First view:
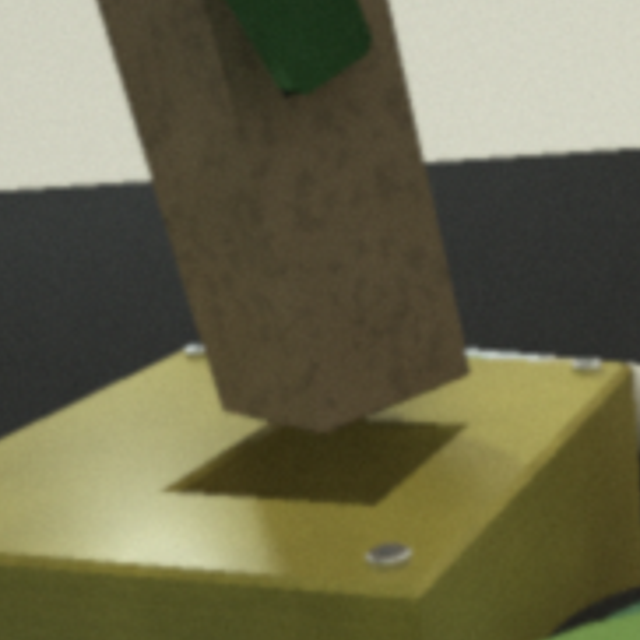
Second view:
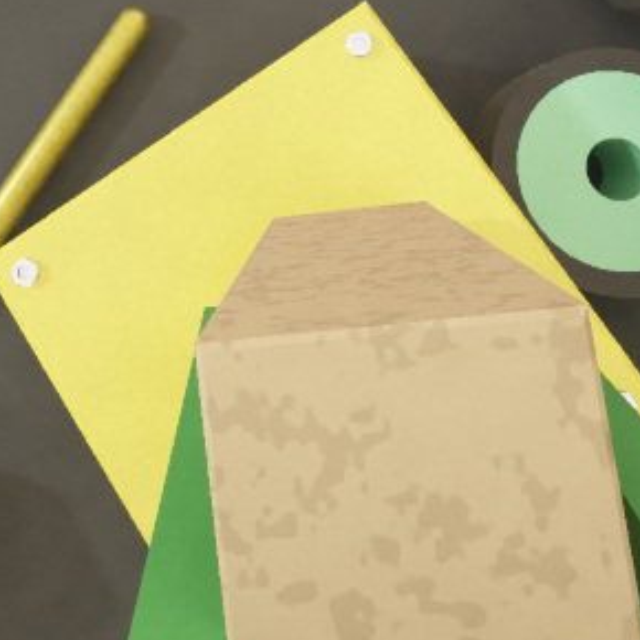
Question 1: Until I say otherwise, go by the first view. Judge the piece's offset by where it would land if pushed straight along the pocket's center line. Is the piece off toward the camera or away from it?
away
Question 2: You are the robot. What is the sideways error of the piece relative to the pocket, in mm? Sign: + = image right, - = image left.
+4.2 mm
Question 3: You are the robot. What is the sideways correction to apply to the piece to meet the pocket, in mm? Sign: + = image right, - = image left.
-4.2 mm
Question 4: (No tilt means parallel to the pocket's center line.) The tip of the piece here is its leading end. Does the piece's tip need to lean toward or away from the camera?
It needs to lean away from the camera.
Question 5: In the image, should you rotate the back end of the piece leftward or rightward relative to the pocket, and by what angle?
Rightward, 5°
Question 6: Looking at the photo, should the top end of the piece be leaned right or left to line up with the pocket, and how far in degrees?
Right, 5°
